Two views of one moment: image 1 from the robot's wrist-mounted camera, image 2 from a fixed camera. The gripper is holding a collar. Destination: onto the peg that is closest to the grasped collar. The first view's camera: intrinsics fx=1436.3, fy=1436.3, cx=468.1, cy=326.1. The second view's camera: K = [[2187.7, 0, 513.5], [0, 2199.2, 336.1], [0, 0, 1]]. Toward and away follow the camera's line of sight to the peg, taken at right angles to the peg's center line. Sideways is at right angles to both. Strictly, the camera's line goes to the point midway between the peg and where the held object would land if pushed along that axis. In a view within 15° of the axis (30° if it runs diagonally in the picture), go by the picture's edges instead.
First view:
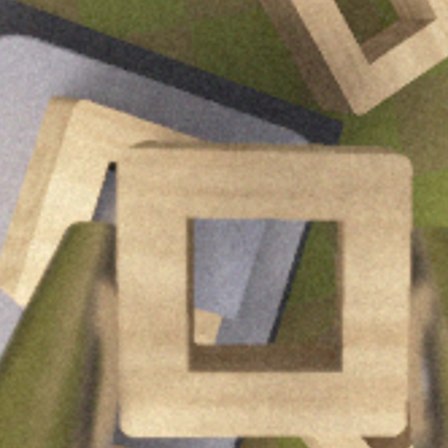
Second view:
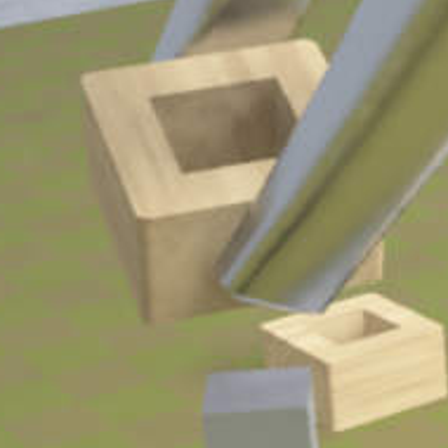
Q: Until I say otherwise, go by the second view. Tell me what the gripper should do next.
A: Tilt the collar's tail end 4° left and 20° away from the camera, pivoting on its leading end. Roll it 18° clockwise, as seen from its tail end. Shift the collar 0.0011 m right. Then slide it straight on.
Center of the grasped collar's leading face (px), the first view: (265, 274)
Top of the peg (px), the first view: (203, 256)
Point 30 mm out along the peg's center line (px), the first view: (277, 289)
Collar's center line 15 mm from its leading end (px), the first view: (265, 292)
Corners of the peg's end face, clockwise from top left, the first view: (170, 191), (266, 222), (235, 319), (138, 292)
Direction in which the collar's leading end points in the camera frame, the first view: [-0.14, -0.17, 0.98]
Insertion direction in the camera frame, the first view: [-0.47, -0.18, 0.86]
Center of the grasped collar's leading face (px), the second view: (233, 230)
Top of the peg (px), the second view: (257, 389)
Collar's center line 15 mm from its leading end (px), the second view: (231, 143)
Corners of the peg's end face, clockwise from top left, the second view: (209, 373), (310, 366), (307, 406), (201, 414)
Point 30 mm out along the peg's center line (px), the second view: (237, 193)
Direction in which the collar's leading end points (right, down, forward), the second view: [-0.07, 0.75, 0.66]
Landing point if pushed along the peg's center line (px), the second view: (249, 390)
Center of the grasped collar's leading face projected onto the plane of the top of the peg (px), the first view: (206, 249)
